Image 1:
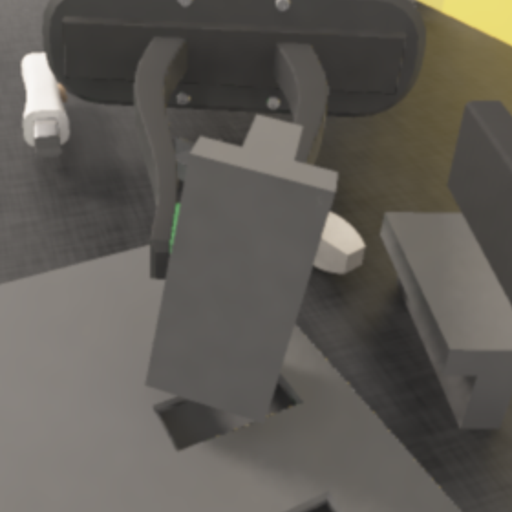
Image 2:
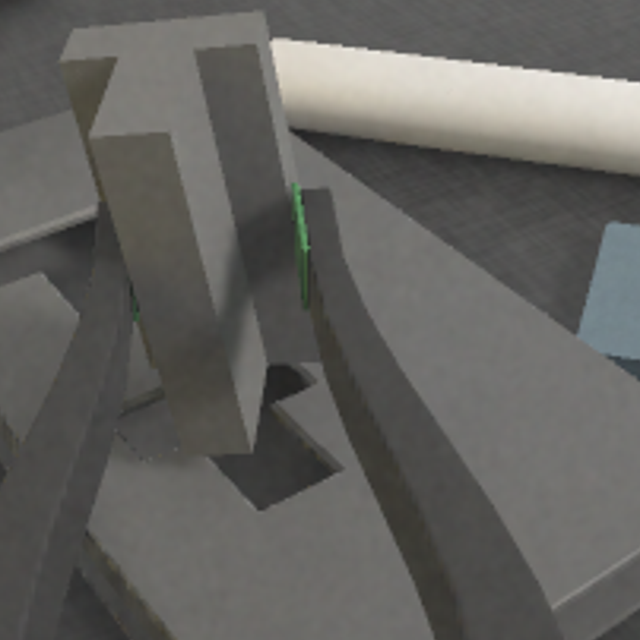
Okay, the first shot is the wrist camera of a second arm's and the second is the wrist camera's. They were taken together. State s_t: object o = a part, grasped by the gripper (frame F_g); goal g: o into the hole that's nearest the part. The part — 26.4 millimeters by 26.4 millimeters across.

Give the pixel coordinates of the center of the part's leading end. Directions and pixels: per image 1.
(216,363)

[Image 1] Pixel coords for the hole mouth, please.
(209,376)

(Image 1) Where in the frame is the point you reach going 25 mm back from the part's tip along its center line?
(238,275)

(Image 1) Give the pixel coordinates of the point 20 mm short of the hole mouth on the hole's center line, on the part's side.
(213,311)

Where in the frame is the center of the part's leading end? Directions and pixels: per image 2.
(230,389)

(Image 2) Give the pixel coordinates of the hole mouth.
(242,430)

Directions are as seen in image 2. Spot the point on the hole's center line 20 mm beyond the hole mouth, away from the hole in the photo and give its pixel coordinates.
(236,328)

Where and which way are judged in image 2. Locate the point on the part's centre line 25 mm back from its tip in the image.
(197,263)

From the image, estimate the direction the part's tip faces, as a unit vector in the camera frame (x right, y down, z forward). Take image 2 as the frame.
[0.20, 0.86, 0.48]

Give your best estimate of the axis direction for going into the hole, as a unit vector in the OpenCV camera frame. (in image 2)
[0.06, 0.90, 0.43]

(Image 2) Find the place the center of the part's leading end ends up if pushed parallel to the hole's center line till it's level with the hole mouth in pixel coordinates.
(232,421)

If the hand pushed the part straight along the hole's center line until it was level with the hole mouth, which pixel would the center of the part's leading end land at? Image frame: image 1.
(214,383)

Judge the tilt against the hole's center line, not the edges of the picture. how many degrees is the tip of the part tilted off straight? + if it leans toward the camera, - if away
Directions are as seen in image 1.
+3°

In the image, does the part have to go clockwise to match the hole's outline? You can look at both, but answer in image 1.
No.

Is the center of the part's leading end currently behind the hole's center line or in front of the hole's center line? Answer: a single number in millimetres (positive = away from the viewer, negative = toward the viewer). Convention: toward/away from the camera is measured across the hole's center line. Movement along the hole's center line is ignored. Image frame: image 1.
-2.2

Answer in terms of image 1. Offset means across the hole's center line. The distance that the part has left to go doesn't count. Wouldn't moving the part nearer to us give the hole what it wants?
No

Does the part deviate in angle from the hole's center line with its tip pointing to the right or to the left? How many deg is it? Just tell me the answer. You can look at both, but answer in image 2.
8° right

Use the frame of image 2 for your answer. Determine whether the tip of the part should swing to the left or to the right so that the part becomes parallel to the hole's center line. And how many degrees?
8° left

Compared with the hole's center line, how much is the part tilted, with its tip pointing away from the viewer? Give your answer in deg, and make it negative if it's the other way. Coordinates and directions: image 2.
3

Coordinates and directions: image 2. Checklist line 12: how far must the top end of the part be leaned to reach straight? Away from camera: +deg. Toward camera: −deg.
3°
